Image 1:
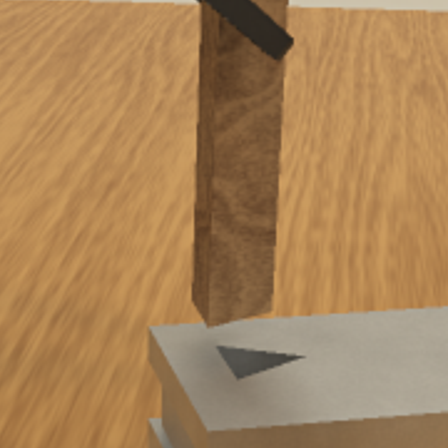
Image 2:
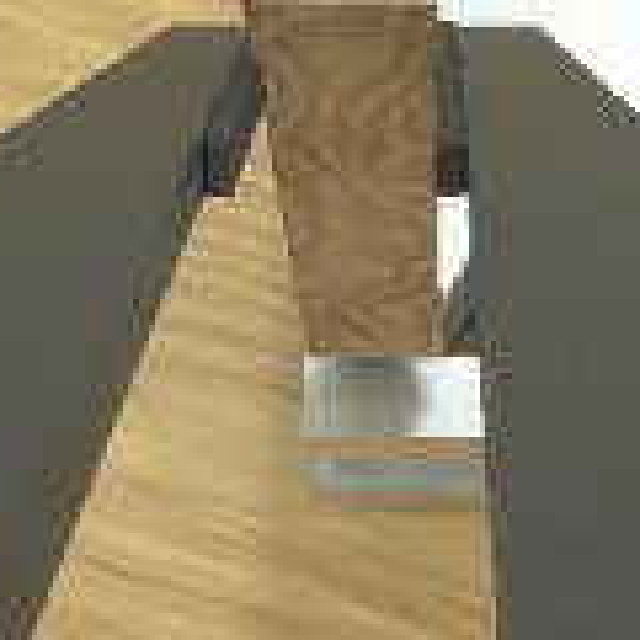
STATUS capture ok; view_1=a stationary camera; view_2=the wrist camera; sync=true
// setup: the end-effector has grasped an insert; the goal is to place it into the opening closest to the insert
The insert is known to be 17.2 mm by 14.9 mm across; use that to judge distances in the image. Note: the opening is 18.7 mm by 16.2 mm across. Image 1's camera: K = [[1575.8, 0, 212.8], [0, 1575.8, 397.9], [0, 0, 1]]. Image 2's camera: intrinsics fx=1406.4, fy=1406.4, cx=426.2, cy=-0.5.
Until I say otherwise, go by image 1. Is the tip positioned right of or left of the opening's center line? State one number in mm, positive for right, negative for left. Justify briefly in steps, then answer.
Tip at (224, 313), opening at (252, 360)
Gap along the axis ≈ 5.3 mm
Pushed straight in, it lands at (223, 337)
Its miss has a component of 29.7 px left
Scale that way ≈ 5.04 px/mm
Offset = 29.7 / 5.04 = 5.9 mm
Answer: -5.9

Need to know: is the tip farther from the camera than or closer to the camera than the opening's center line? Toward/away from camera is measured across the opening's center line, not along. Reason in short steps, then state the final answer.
Image 1: tip at (224, 313), opening at (252, 360)
Image 2: tip at (376, 322), opening at (475, 319)
Let g be the gap along the axis, d the offset away from image 1's camera, and s the offset to the right in image 1
s ≈ -5.9 mm
In image 1 it looks 9.3 mm out along the axis: 0.93 g + 0.36 d = 9.3
In image 2 it looks -12.9 mm across the axis (right is positive): -0.99 d + 0.17 s = -12.9
Solving: g = 5.3 mm, d = 12.0 mm
Answer: farther

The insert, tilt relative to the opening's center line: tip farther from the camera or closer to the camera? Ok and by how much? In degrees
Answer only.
1° closer
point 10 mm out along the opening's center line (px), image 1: (254, 311)
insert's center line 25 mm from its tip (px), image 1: (228, 191)
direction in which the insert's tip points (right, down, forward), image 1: [-0.03, 0.93, 0.37]
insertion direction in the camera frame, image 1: [-0.02, 0.92, 0.39]
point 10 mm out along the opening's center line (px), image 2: (477, 288)
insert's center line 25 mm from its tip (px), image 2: (368, 231)
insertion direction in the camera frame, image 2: [0.00, 0.59, 0.81]
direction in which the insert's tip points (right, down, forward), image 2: [0.01, 0.61, 0.79]
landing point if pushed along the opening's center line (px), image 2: (378, 338)

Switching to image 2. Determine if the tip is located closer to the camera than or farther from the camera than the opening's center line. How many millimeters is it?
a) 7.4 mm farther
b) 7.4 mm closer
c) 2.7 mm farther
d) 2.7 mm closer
d
